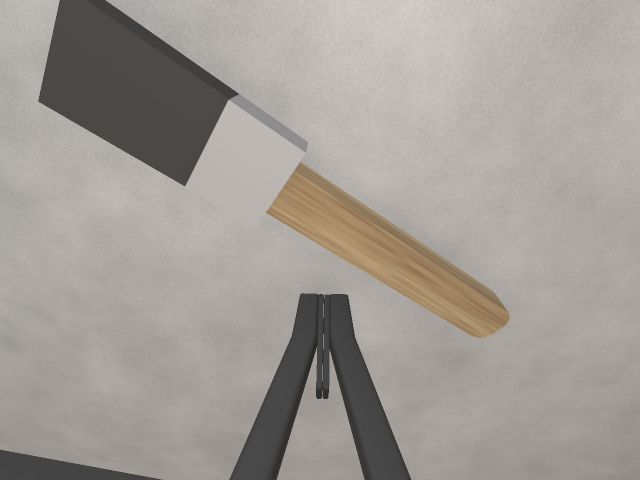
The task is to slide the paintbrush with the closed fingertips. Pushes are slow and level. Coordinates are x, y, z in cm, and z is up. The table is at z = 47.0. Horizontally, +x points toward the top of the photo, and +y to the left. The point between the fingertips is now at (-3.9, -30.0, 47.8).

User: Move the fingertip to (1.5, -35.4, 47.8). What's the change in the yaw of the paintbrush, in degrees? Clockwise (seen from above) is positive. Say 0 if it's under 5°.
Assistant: -34

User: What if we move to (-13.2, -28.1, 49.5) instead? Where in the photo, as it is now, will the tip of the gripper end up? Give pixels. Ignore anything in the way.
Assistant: (287, 456)

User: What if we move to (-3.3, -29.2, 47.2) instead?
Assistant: (305, 280)
